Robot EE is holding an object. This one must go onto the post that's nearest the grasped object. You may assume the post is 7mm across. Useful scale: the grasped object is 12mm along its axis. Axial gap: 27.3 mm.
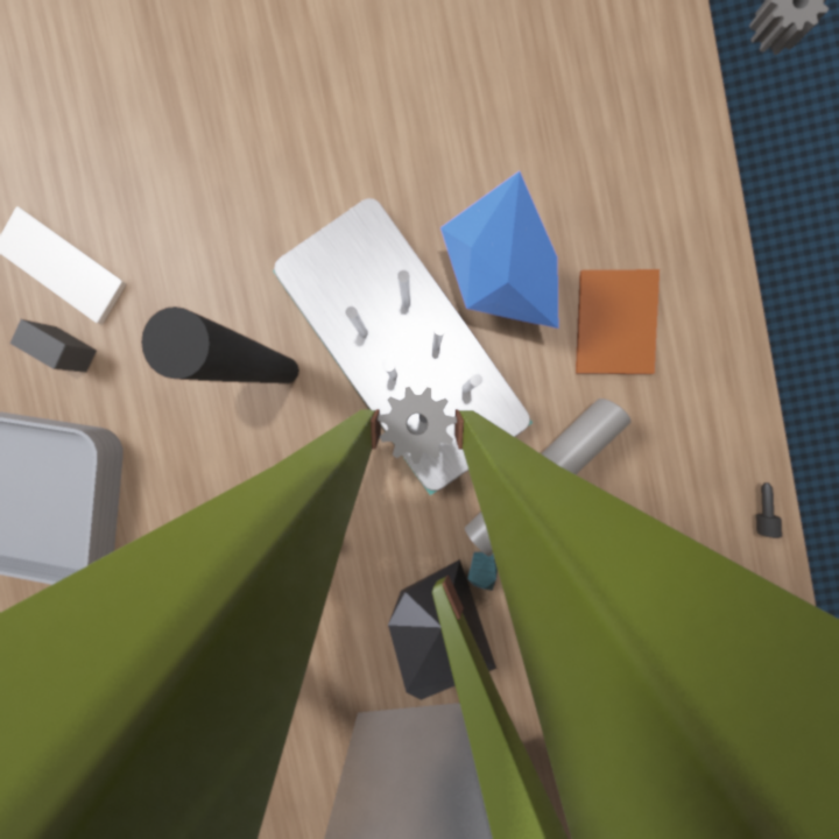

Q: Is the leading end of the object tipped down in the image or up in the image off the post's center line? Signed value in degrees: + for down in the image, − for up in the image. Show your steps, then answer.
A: Leading end at (417, 424)
10 mm back along its center line: (417, 424)
If it were straight, that would be at (417, 424)
The difference has a component of 0.2 px up in the image
At about 2.4 px/mm, that's 0.2 / 2.4 = 0.1 mm
Its tail end leans asin(0.1 / 10) = 1° that way, so its leading end points down in the image
Answer: 1
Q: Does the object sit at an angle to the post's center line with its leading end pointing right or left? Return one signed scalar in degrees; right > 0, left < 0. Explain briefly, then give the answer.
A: Leading end at (417, 424)
10 mm back along its center line: (417, 424)
If it were straight, that would be at (417, 424)
The difference has a component of 0.0 px left
At about 2.4 px/mm, that's 0.0 / 2.4 = 0.0 mm
Its tail end leans asin(0.0 / 10) = 0° that way
Answer: 0
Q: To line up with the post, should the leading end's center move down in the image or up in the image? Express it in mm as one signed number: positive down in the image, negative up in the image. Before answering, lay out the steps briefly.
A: Leading end at (417, 424), post at (424, 416)
Gap along the axis ≈ 27.3 mm
Pushed straight on, it lands at (417, 423)
Its miss has a component of 7.4 px down in the image
Scale that way ≈ 1.84 px/mm
Offset = 7.4 / 1.84 = 4.0 mm
Answer: -4.0
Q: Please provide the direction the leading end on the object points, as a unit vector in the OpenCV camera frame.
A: [0.00, 0.02, 1.00]
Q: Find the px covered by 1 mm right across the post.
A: 1.8
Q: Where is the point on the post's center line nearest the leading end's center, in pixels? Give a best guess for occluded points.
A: (425, 415)
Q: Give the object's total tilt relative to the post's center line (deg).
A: 0
